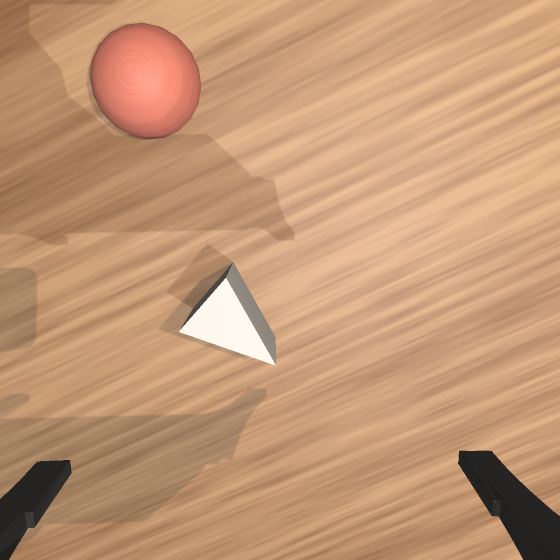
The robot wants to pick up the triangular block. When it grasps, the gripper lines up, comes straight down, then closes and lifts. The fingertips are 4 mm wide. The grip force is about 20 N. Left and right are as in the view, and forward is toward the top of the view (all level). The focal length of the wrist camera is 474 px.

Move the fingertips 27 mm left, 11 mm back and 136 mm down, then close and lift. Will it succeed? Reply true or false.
true
